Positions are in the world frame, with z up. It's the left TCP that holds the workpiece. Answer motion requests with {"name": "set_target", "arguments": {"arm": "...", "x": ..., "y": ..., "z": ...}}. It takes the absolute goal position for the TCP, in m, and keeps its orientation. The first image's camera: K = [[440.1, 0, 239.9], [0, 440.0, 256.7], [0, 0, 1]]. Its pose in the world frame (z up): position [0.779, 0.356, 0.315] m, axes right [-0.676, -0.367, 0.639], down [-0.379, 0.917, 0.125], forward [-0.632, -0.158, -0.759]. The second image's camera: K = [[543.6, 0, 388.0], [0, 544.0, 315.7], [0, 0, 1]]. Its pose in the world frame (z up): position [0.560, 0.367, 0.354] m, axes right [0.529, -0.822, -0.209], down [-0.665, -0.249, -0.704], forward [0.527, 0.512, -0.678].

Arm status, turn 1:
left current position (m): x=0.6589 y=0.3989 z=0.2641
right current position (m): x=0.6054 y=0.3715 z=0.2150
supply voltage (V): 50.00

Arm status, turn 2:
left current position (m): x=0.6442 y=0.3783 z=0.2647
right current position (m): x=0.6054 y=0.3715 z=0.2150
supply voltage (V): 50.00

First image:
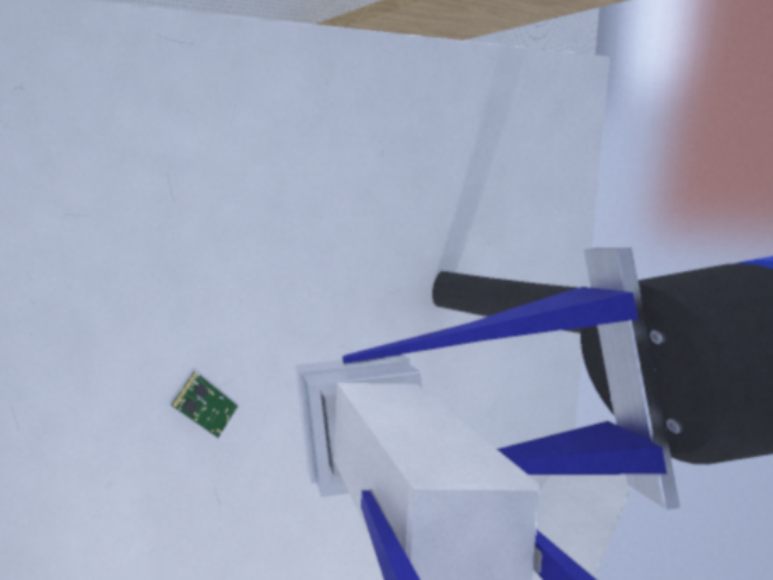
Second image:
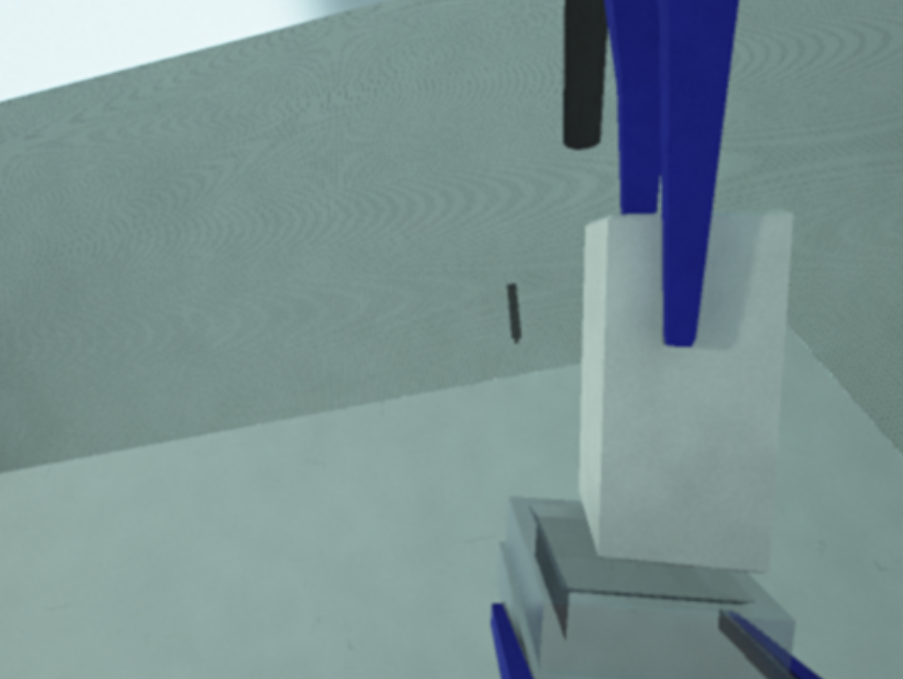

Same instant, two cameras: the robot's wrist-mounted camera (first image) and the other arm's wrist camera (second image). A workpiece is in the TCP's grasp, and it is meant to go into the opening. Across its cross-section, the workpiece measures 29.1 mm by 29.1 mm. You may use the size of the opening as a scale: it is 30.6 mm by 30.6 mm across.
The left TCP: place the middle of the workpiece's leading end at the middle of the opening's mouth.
{"name": "set_target", "arguments": {"arm": "left", "x": 0.6387, "y": 0.3837, "z": 0.2623}}

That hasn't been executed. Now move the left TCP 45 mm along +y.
{"name": "set_target", "arguments": {"arm": "left", "x": 0.6442, "y": 0.4233, "z": 0.2647}}
